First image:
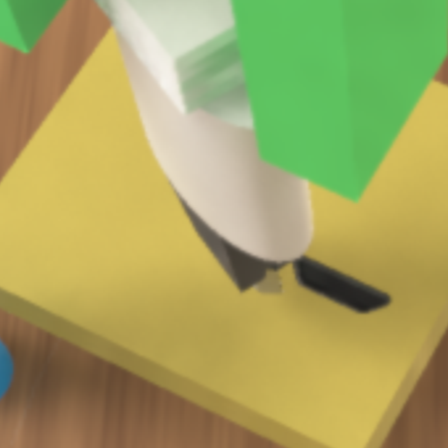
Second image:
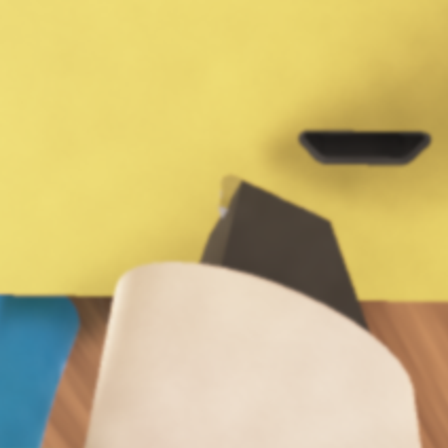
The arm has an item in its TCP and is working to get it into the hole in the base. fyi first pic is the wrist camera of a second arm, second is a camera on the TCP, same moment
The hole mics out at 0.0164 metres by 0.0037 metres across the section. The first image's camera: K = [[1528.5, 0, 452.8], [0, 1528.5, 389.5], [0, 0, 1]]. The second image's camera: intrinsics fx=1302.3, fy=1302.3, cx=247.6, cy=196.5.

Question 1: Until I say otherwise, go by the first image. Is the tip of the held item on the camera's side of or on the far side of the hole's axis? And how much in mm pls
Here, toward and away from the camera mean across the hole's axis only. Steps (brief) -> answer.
The first image: leading end at (249, 267), hole at (337, 286)
The second image: leading end at (269, 200), hole at (364, 148)
Let g be the gap along the axis, d the offset away from the first image's camera, and s the offset to the right in the first image
s ≈ -13.3 mm
In the first image it looks 4.5 mm out along the axis: 0.45 g + 0.89 d + 0.05 s = 4.5
In the second image it looks 5.5 mm out along the axis: 0.47 g - 0.77 d - 0.43 s = 5.5
Solving: g = 4.9 mm, d = 3.3 mm
=> 3.3 mm to the far side

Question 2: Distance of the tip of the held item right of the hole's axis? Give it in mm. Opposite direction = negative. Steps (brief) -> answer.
Leading end at (249, 267), hole at (337, 286)
Gap along the axis ≈ 5.0 mm
Pushed straight in, it lands at (252, 282)
Its miss has a component of 83.0 px left
Scale that way ≈ 6.23 px/mm
Offset = 83.0 / 6.23 = 13.3 mm
=> -13.3

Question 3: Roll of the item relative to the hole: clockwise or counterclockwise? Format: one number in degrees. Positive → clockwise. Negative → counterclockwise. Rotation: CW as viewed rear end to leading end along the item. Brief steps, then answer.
Across its leading end, its midline runs from (242, 271) to (255, 263)
Matched to the hole, that would run from (245, 274) to (253, 261)
So it's rolled about 27° clockwise
=> 27
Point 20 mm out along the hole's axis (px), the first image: (330, 227)
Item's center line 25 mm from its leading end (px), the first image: (231, 187)
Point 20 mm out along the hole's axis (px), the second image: (373, 225)
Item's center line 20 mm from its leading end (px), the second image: (268, 284)
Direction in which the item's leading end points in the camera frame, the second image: [0.02, -0.50, 0.86]
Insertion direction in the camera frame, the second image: [0.02, -0.50, 0.86]
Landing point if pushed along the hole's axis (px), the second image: (270, 182)

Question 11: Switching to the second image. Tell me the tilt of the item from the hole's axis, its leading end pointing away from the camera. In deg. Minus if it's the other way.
0

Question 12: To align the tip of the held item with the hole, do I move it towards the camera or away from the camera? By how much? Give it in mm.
4.6 mm towards

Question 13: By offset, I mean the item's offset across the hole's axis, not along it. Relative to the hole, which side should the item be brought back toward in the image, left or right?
Right

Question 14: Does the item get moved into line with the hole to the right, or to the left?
right
